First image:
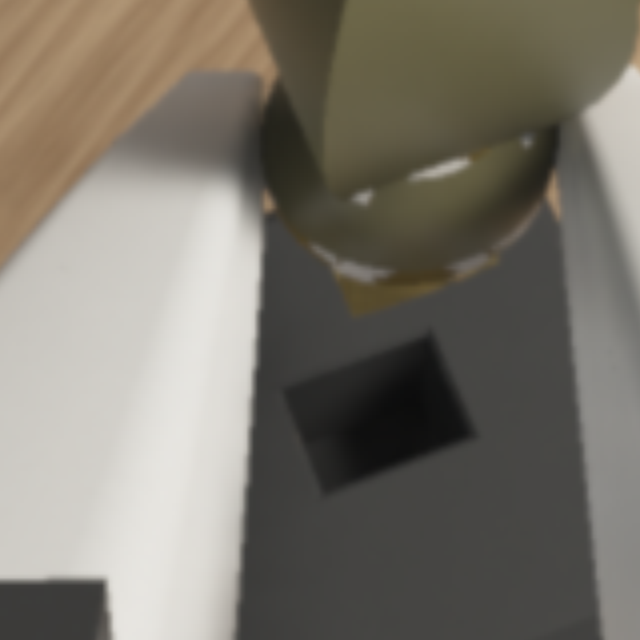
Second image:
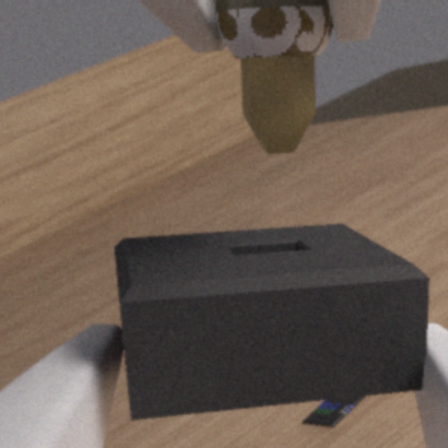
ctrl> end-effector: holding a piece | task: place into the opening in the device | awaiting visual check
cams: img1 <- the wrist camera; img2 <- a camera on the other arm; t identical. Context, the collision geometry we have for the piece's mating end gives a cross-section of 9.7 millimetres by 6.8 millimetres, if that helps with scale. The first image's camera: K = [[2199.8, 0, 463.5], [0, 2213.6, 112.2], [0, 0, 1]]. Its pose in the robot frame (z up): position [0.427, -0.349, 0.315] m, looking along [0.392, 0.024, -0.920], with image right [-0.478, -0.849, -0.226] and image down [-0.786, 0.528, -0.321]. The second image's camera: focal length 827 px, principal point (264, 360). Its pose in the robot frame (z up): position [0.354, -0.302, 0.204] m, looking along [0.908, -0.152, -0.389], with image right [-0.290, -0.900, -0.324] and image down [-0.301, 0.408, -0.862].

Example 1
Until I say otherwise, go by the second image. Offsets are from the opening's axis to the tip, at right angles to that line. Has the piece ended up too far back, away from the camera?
Yes

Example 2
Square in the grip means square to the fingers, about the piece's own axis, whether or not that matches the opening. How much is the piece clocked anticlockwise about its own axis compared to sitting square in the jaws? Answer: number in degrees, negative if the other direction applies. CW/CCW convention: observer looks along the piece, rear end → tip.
21

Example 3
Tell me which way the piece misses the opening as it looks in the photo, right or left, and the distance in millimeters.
Right, 2.3 millimeters

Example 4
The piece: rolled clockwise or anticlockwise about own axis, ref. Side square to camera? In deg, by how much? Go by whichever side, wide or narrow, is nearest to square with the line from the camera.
anticlockwise, 12 degrees

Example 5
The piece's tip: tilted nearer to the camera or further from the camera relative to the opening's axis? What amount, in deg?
0 degrees
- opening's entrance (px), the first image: (375, 410)
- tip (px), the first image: (402, 280)
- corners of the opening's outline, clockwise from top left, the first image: (280, 387), (426, 332), (471, 434), (322, 492)
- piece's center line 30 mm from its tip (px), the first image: (414, 50)
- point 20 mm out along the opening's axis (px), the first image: (378, 297)
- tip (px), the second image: (279, 152)
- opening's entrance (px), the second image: (267, 246)
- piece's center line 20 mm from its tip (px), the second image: (275, 9)
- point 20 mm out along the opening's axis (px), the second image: (262, 110)
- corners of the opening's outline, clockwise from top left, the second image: (227, 244), (296, 239), (308, 249), (235, 254)
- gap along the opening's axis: 13.7 mm
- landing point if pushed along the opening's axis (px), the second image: (281, 242)
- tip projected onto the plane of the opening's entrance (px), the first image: (399, 358)
